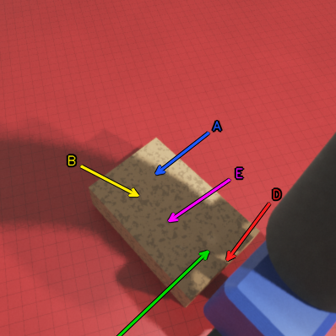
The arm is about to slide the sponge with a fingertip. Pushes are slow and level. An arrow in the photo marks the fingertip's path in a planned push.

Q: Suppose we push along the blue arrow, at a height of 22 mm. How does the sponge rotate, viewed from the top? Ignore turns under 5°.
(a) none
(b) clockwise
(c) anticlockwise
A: c
